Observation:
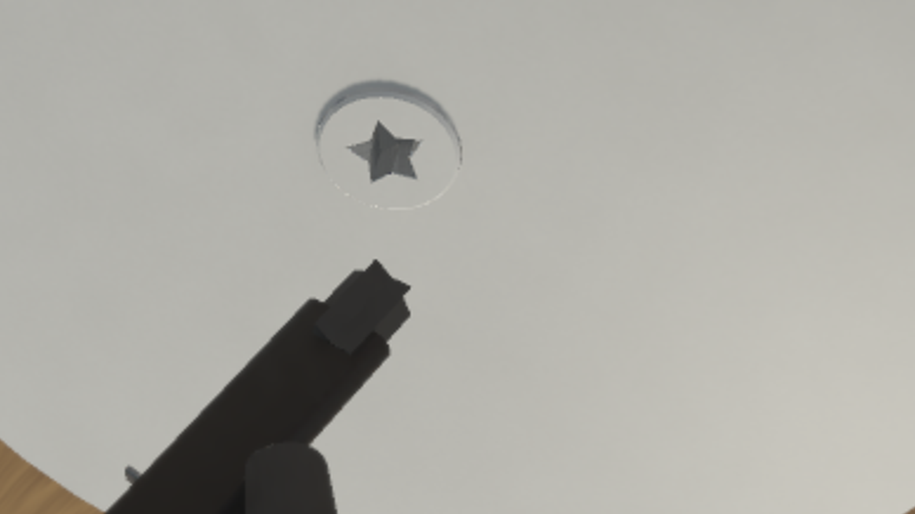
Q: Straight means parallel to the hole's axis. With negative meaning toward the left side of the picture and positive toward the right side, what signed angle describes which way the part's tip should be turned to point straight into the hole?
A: -22°

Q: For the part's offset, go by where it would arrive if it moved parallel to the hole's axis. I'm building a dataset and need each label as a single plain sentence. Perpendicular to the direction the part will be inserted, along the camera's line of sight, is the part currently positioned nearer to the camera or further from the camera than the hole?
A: It is positioned nearer to the camera.

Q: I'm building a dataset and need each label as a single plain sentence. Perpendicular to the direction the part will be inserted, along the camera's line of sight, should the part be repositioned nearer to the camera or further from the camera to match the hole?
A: It should be repositioned further from the camera.

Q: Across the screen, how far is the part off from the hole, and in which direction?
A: 3.3 mm to the right

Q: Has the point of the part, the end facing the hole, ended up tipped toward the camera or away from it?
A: Toward the camera

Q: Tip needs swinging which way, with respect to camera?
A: Away from the camera.

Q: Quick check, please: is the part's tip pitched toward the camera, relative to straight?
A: Yes
